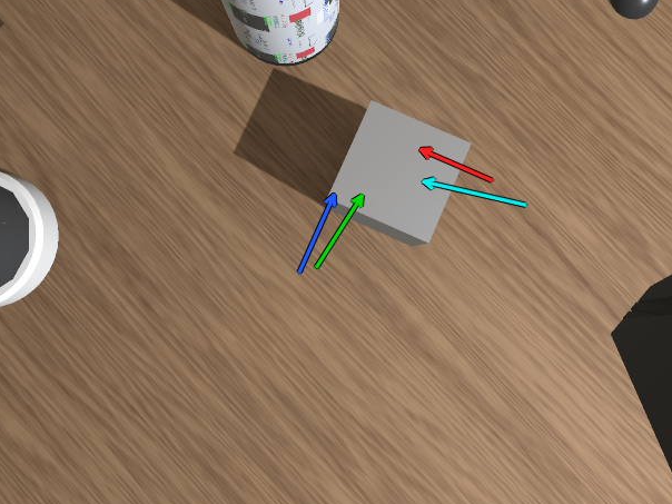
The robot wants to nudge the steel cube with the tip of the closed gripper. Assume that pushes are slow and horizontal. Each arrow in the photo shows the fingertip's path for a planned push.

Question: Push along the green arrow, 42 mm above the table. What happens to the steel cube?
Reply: It slides, and turns clockwise by about 20° (seen from above).
